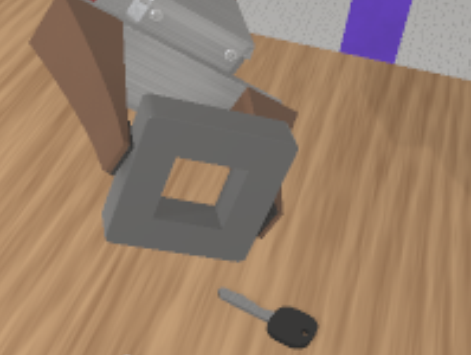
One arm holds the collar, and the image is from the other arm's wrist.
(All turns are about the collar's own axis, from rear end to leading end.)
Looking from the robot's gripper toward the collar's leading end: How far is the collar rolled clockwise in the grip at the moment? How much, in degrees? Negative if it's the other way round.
14
